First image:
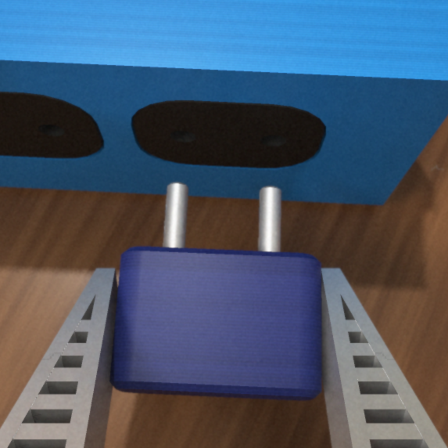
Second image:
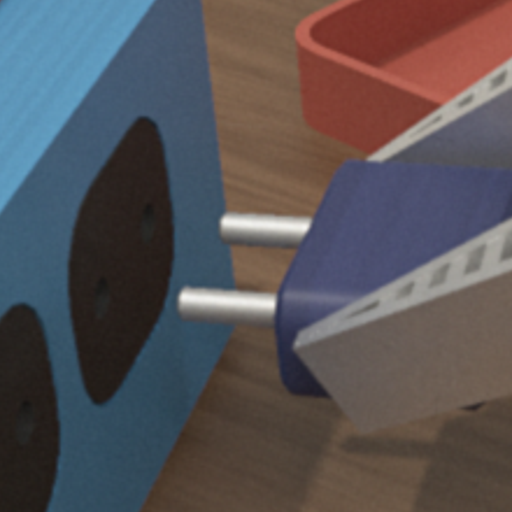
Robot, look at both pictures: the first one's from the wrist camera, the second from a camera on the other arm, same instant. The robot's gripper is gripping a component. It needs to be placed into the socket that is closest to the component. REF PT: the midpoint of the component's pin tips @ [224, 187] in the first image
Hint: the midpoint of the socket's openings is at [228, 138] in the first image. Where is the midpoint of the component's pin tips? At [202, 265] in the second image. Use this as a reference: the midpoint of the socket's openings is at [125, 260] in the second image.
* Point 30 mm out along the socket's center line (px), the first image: [220, 278]
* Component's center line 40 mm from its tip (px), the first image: [215, 387]
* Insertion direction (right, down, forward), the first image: [0.05, -0.95, 0.30]
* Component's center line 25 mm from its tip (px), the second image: [385, 278]
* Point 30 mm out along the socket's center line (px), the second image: [341, 276]
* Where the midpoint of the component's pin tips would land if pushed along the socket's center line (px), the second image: [124, 259]
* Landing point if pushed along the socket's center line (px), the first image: [226, 138]
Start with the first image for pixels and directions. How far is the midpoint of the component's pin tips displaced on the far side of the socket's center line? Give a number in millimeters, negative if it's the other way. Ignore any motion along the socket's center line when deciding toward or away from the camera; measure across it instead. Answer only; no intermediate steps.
-0.2
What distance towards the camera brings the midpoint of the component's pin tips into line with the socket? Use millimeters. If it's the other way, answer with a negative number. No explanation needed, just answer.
-0.2
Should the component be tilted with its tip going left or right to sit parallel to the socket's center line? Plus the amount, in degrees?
0°
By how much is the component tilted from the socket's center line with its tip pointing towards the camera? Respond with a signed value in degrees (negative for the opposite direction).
0
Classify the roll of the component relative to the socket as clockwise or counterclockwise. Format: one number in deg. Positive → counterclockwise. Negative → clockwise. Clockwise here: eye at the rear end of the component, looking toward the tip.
0
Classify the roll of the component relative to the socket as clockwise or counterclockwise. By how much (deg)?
0°
